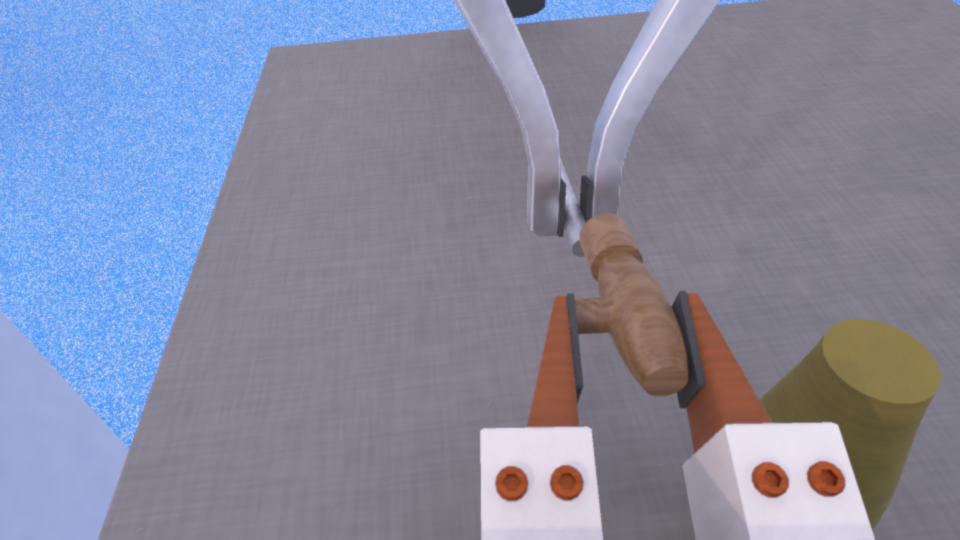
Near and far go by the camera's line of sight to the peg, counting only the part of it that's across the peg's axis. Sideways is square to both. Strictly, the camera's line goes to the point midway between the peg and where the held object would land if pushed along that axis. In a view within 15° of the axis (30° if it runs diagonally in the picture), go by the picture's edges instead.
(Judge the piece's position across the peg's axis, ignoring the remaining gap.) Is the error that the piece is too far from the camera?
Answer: No
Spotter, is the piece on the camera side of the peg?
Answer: Yes
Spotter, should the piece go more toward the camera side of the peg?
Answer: No
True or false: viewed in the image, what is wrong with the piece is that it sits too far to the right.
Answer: True
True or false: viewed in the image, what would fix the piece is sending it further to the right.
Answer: False
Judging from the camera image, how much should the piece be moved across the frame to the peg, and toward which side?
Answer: 5.6 mm toward the left
